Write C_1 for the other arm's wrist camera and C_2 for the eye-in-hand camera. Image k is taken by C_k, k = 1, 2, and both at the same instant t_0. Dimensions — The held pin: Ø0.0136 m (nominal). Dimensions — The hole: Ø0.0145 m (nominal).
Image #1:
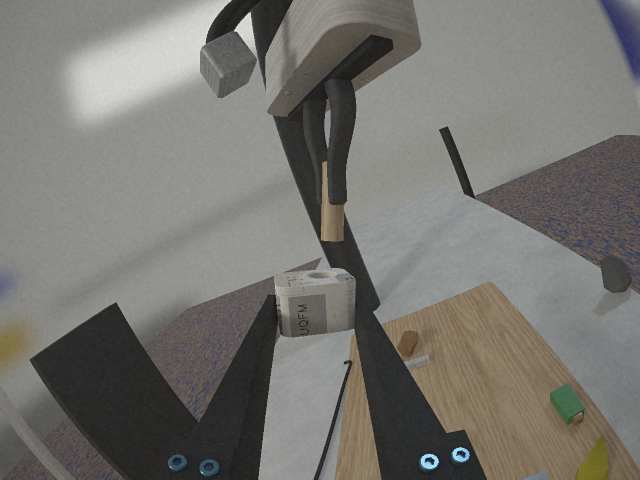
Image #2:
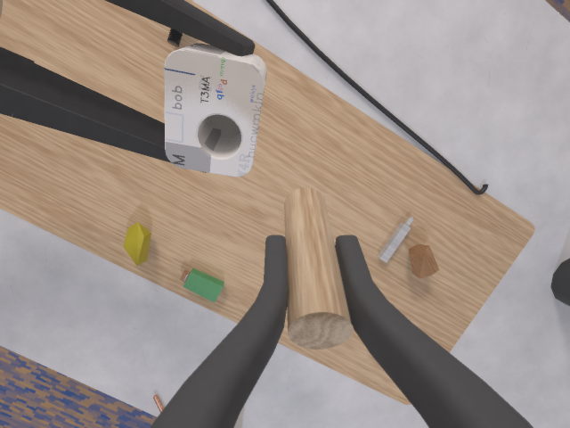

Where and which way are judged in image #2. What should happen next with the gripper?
Tilt the held pin's back end 5 degrees to the near side, pivoting on its tip. Shift the held pin 30 mm left and 15 mm to the near side. Then push it straight in.
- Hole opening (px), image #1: (322, 274)
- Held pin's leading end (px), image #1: (332, 240)
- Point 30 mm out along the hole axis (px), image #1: (319, 215)
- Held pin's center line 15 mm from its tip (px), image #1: (332, 215)
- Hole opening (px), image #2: (219, 137)
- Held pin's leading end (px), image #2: (304, 205)
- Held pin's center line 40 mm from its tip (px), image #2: (316, 305)
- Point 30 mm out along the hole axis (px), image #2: (200, 176)
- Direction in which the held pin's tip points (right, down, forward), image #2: [0.00, -0.60, 0.80]
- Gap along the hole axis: 13 mm
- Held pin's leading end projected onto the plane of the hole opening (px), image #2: (302, 187)
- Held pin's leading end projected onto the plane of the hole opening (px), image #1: (333, 261)
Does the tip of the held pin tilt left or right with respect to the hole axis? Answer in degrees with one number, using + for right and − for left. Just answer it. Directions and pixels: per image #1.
-4
